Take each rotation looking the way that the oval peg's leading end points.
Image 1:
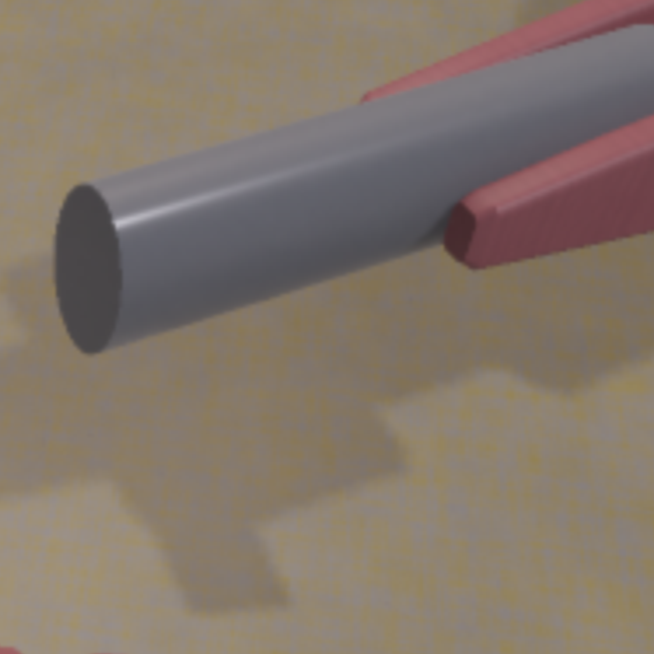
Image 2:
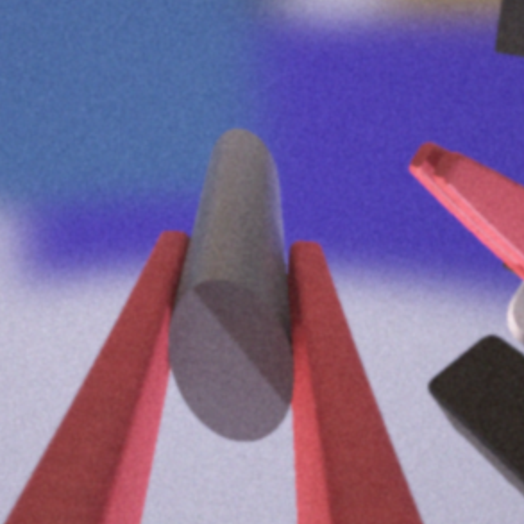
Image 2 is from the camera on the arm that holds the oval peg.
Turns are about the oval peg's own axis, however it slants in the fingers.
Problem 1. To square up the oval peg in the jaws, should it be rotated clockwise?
Yes
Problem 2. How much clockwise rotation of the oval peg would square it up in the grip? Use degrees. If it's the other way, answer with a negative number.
15
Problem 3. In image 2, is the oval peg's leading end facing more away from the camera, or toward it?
Away
